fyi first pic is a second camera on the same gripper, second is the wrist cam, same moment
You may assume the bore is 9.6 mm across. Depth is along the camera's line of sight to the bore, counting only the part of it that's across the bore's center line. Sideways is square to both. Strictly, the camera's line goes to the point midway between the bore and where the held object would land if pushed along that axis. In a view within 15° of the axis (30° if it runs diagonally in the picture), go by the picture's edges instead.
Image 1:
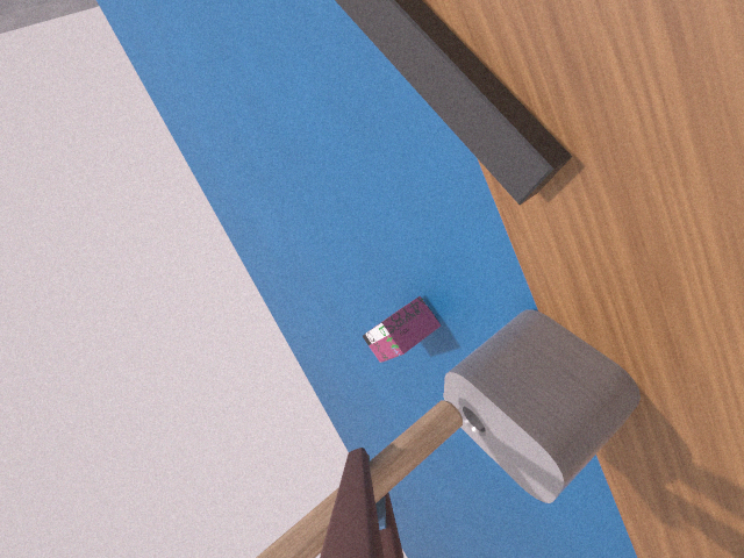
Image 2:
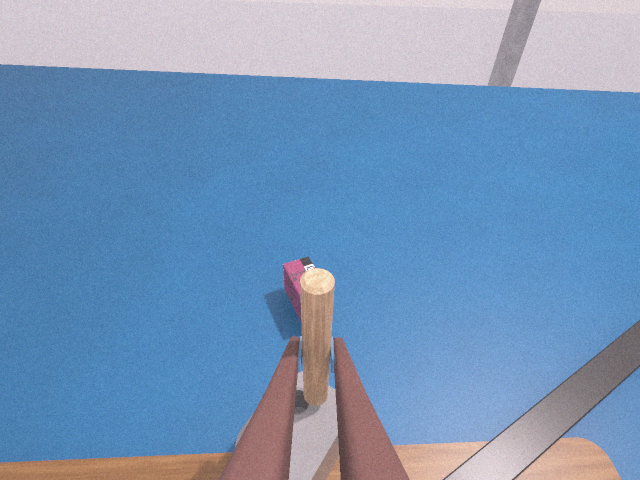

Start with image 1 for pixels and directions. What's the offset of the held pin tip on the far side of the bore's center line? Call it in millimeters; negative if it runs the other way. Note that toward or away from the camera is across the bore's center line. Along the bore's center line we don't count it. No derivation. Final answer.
-5
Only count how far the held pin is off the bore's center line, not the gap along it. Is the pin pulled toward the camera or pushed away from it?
pulled
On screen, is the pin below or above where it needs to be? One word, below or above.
above
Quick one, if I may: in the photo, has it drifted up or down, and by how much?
Up, 6 mm
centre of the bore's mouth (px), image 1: [472, 420]
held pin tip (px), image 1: [453, 410]
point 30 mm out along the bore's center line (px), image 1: [399, 486]
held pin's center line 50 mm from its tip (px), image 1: [318, 528]
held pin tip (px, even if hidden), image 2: [315, 395]
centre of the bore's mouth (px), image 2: [297, 400]
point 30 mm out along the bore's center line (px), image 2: [295, 361]
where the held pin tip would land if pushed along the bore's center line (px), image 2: [315, 400]
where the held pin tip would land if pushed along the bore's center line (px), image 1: [463, 402]
